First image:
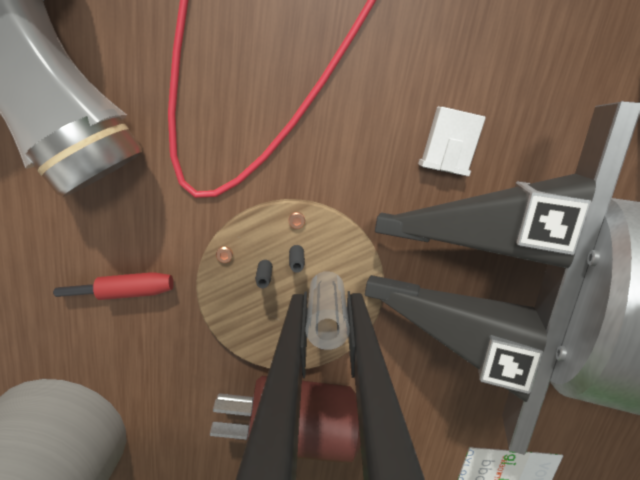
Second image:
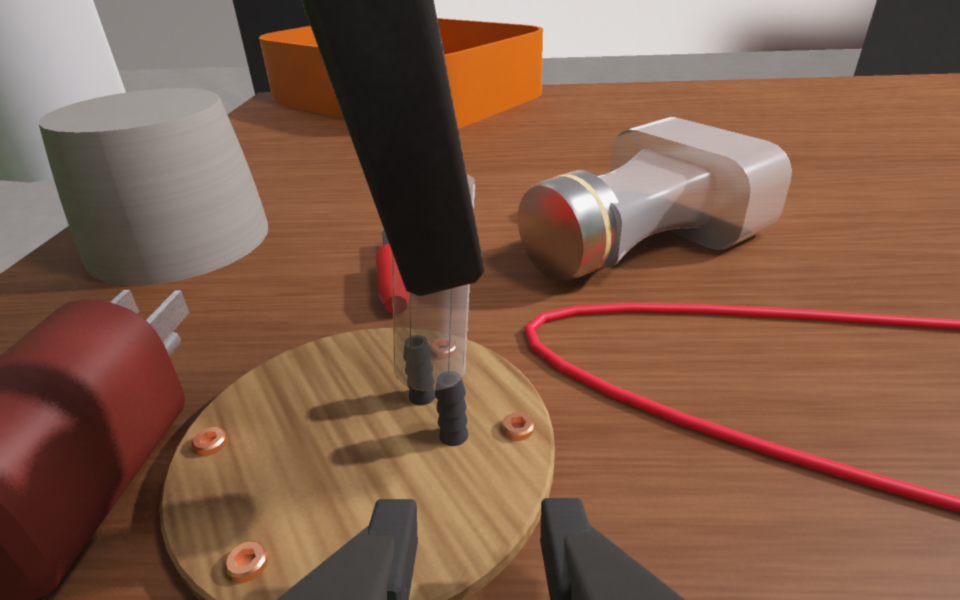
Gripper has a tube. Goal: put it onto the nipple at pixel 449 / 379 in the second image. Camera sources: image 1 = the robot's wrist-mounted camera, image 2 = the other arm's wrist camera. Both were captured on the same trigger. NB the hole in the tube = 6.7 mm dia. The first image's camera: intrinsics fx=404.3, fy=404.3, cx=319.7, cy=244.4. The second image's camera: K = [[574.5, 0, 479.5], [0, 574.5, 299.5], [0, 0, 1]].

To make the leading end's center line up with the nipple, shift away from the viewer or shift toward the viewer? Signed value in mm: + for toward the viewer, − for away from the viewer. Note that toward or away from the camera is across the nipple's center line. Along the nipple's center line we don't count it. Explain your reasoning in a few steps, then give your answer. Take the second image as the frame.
The second image: leading end at (429, 370), nipple at (449, 379)
The first image: leading end at (327, 287), nipple at (297, 266)
Let g be the gap along the axis, d the offset away from the second image's camera, and s the offset to the right in the second image
s ≈ -3.4 mm
In the second image it looks 1.8 mm out along the axis: 0.76 g + 0.65 d + 0.01 s = 1.8
In the first image it looks 10.5 mm across the axis (right is positive): -1.0 d = 10.5
Solving: g = 11.4 mm, d = -10.5 mm
Answer: -10.5

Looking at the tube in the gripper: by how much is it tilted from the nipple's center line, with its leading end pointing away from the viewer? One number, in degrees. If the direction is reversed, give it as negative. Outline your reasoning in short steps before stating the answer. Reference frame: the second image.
If it were straight, the tube would be seen about 50° from end-on
It's seen about 55° from end-on
Its rear end leans 55 - 50 = 5° away from the viewer, so its leading end points toward the viewer
Answer: -5

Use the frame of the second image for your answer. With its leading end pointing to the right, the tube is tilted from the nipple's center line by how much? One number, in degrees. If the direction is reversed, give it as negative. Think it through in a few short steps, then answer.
Leading end at (429, 370)
10 mm back along its center line: (430, 319)
If it were straight, that would be at (424, 322)
The difference has a component of 6.0 px to the right
At about 6.2 px/mm, that's 6.0 / 6.2 = 1.0 mm
Its rear end leans asin(1.0 / 10) = 6° that way, so its leading end points to the left
Answer: -6
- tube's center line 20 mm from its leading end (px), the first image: (327, 310)
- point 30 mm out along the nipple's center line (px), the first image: (297, 304)
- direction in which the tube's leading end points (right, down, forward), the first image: [0.01, -0.25, 0.97]
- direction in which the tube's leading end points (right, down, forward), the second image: [-0.06, 0.88, 0.47]
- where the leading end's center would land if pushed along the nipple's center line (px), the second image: (434, 418)
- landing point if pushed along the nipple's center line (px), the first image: (324, 274)
